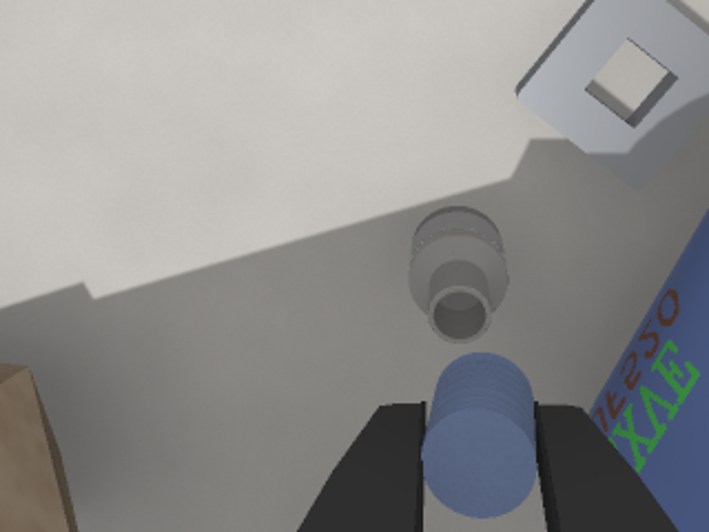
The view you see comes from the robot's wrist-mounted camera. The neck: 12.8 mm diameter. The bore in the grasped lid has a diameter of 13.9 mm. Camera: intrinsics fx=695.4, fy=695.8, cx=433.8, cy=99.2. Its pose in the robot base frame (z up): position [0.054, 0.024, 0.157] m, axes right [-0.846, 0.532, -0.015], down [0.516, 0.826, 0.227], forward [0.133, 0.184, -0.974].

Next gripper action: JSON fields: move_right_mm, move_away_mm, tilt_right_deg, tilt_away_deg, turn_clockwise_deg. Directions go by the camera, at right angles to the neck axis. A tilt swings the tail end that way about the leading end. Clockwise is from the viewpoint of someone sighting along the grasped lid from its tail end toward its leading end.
{"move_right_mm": -3.6, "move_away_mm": -7.0, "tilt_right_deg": 5, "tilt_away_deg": 8, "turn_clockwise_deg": 0}
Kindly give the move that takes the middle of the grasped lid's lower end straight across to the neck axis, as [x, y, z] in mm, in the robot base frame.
[-0.2, -7.9, 0.0]
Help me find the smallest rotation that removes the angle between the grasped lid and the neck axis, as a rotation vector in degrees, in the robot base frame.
[-9, -1, 0]
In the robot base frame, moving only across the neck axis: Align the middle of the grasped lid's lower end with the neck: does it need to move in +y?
No
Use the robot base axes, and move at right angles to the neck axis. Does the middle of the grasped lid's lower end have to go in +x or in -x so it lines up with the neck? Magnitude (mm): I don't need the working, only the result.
-x, 0.2 mm
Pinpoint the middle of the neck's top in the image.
x=459, y=315
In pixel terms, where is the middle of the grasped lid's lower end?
x=483, y=398
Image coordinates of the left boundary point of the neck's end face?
x=427, y=317
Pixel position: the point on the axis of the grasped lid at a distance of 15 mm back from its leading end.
x=479, y=448
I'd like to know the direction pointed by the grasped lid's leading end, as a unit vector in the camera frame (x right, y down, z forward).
[0.11, -0.10, 0.99]
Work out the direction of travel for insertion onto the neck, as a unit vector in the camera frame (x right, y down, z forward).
[0.02, -0.23, 0.97]
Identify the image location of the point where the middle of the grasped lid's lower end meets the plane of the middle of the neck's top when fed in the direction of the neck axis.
x=479, y=345
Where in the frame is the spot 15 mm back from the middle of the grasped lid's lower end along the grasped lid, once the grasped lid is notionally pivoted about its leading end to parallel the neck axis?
x=489, y=459
